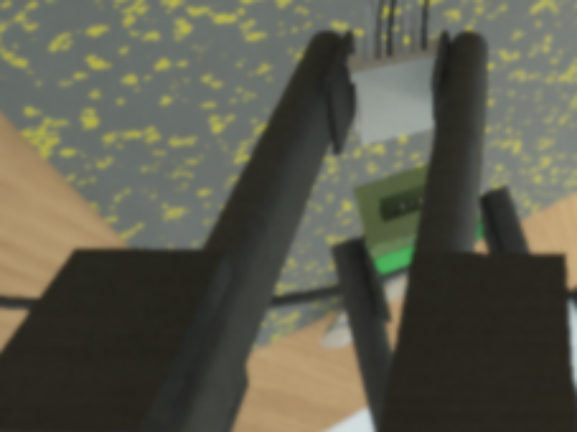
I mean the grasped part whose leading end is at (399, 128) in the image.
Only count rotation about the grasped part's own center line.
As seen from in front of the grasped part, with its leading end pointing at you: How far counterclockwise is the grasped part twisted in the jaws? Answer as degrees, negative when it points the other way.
-21
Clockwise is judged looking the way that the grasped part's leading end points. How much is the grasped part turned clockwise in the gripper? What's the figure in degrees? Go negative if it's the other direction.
-21
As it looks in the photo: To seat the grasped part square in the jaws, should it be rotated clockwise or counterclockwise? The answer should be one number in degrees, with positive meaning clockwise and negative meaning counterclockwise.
21
